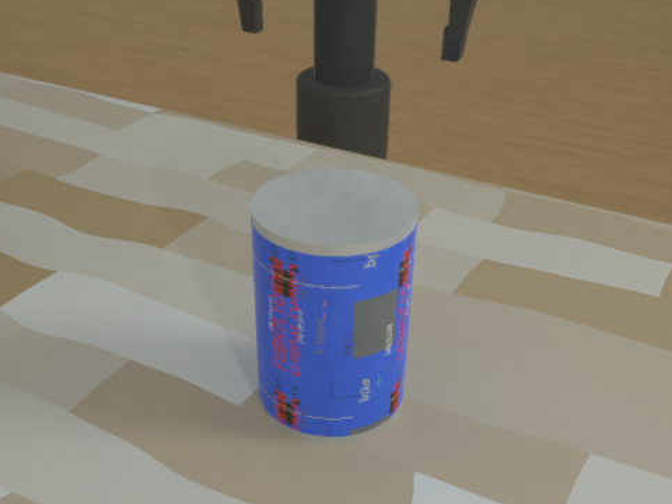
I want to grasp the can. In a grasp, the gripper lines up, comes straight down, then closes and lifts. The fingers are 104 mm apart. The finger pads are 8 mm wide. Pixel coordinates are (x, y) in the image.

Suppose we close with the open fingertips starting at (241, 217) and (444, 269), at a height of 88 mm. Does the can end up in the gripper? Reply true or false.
true
